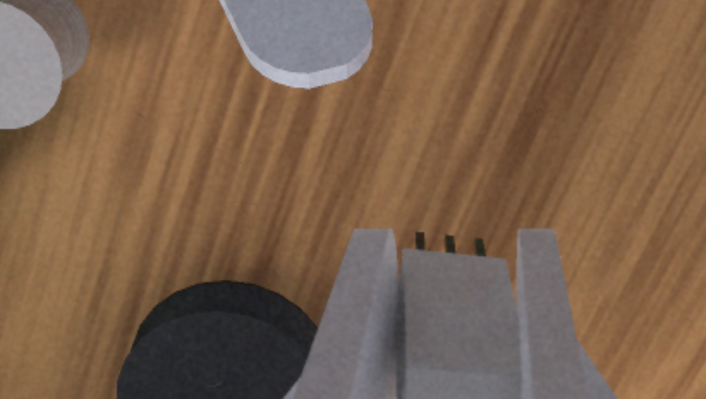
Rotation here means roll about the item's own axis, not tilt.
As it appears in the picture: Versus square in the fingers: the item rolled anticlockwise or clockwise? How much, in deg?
Clockwise, 9°
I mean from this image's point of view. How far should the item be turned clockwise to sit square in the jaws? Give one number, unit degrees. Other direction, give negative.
-9
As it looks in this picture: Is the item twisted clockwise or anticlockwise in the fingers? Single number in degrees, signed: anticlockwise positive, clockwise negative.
-9
